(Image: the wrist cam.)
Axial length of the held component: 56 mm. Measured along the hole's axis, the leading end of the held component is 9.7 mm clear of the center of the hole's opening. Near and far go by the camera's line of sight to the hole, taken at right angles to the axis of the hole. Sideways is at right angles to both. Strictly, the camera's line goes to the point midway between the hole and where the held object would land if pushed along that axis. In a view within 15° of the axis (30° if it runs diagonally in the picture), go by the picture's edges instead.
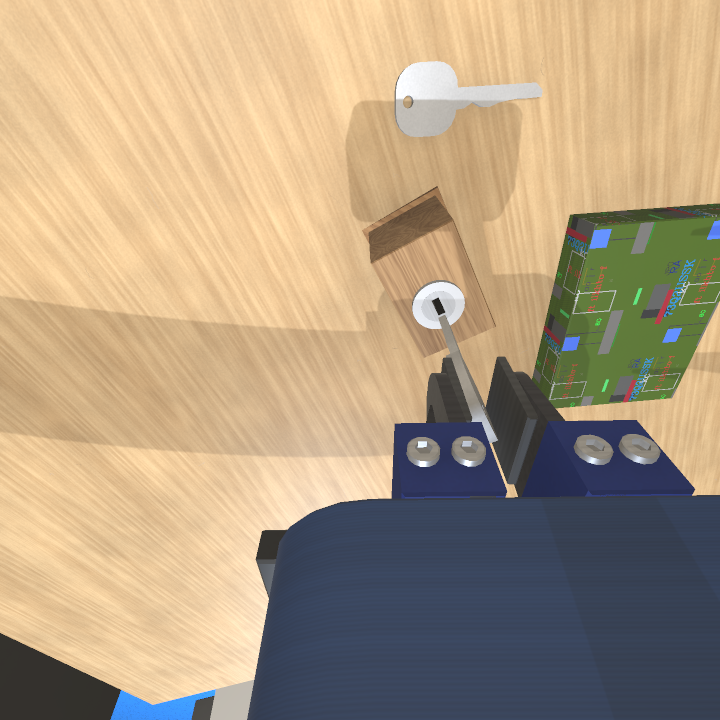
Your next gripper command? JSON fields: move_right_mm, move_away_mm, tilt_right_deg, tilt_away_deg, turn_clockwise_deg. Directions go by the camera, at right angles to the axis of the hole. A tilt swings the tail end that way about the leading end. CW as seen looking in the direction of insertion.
{"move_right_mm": 0.1, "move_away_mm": 0.0, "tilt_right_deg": 0, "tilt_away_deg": 0, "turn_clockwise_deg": 0}

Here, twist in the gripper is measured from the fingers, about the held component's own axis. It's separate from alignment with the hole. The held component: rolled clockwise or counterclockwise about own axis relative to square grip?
Counterclockwise

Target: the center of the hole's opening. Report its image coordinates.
(438, 306)

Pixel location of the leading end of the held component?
(442, 318)

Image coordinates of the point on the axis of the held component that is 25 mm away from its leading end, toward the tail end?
(456, 356)

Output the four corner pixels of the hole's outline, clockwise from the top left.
(431, 300), (438, 297), (445, 312), (438, 315)

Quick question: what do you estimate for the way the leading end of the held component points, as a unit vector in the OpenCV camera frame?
[0.00, -0.57, 0.82]

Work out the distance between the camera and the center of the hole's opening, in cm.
15.4 cm

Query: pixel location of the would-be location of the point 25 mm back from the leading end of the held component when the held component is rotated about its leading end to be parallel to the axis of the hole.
(456, 356)

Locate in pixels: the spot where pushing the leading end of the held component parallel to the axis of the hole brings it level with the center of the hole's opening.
(438, 306)

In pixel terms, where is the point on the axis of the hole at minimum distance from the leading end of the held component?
(442, 318)
